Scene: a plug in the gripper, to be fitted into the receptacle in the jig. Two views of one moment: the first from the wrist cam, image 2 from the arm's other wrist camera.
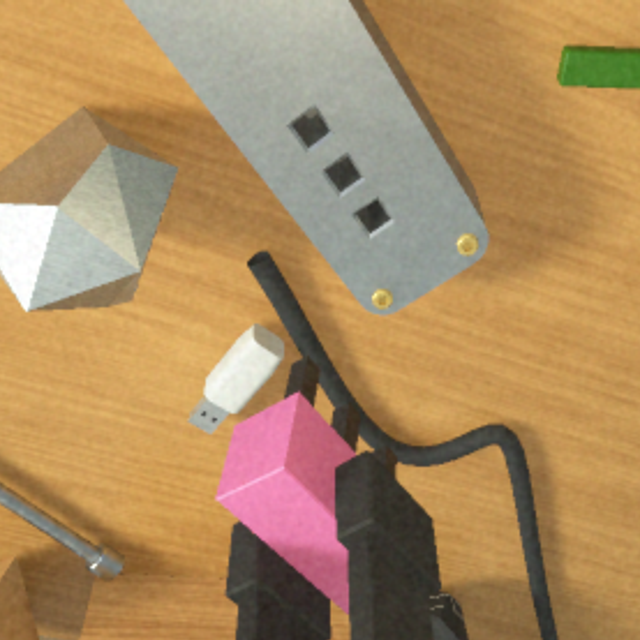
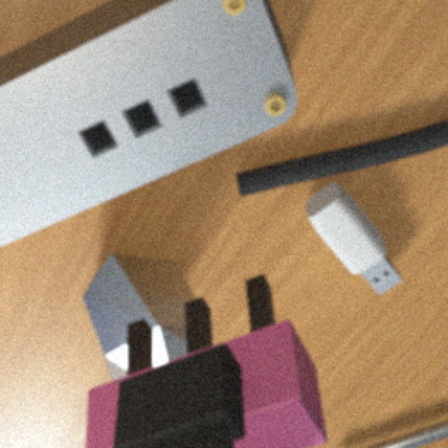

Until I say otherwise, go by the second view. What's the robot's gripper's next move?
Swing the plug's tail end 2.6° left and 6.9° towards the camera, pivoting on its leading end. Shift the plug 1.33 cm left and 0.20 cm towards the camera. Then slide it straight in.

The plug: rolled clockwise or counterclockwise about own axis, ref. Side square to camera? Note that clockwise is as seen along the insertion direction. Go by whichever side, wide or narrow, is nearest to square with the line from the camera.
Counterclockwise
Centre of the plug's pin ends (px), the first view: (347, 412)
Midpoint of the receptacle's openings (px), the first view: (343, 175)
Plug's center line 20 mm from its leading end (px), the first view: (335, 493)
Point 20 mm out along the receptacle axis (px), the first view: (345, 216)
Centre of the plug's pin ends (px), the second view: (197, 305)
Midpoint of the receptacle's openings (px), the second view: (142, 119)
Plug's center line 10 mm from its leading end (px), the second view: (199, 346)
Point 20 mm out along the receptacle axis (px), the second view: (138, 160)
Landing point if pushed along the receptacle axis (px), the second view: (197, 131)
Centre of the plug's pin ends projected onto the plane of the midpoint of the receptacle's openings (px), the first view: (340, 233)
